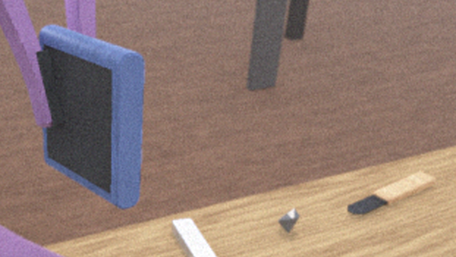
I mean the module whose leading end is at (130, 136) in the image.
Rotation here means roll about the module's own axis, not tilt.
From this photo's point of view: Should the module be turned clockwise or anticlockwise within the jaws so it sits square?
anticlockwise
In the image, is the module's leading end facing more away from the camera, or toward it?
toward
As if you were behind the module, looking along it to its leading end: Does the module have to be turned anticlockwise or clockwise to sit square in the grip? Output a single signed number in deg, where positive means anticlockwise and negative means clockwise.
-4.4
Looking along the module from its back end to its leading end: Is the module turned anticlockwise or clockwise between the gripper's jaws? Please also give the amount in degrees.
anticlockwise, 4.4°
